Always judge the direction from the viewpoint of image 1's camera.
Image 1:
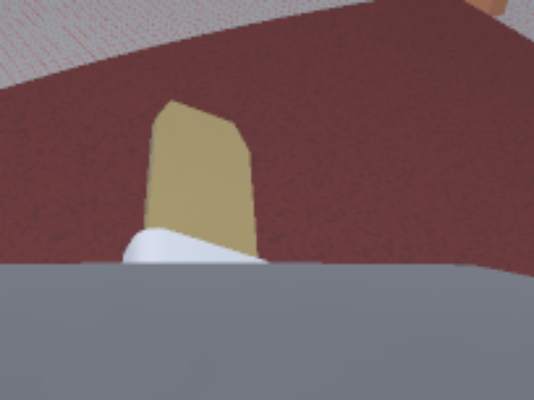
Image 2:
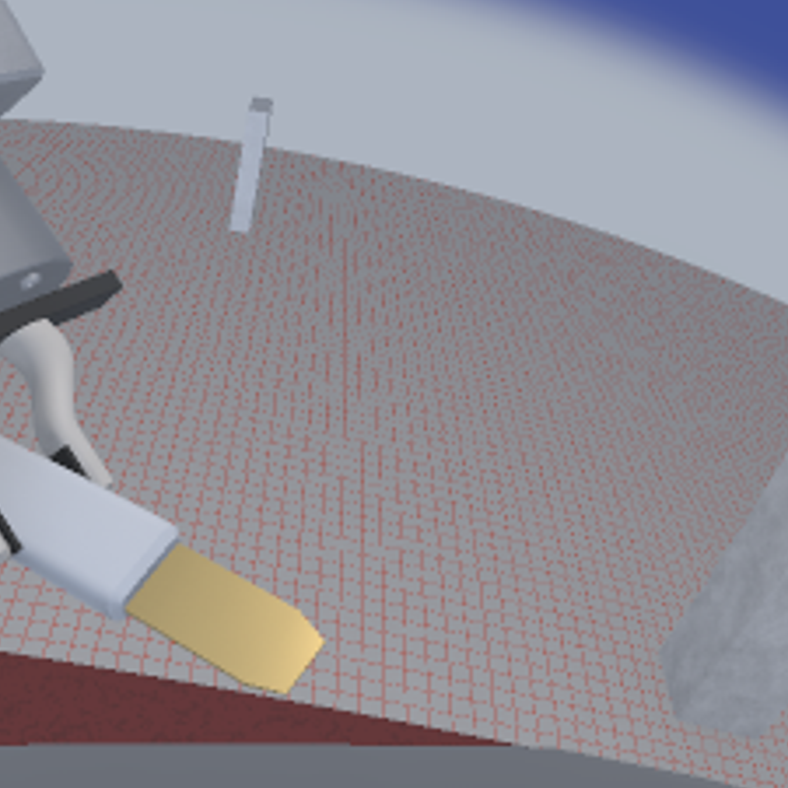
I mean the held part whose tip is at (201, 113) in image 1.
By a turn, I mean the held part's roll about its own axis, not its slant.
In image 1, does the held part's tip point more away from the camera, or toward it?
away

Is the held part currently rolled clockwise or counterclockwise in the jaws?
clockwise

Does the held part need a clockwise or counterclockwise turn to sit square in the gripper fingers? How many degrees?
24° counterclockwise
